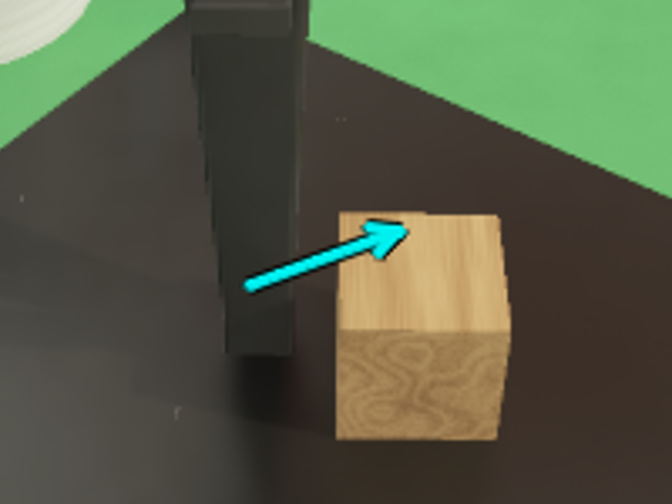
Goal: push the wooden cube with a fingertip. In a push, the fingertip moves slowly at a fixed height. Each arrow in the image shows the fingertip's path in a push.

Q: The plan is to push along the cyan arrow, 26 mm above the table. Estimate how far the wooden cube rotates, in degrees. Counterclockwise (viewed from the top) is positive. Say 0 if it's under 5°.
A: -37
